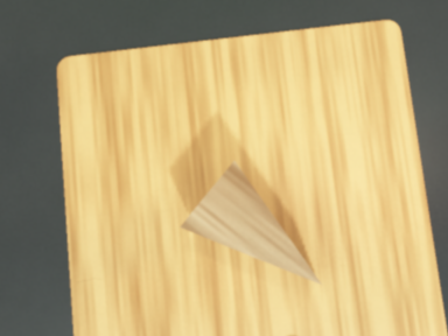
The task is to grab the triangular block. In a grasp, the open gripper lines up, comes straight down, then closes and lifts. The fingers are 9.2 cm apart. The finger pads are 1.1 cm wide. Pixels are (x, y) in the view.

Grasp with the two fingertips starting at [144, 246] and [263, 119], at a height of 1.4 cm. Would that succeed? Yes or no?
No
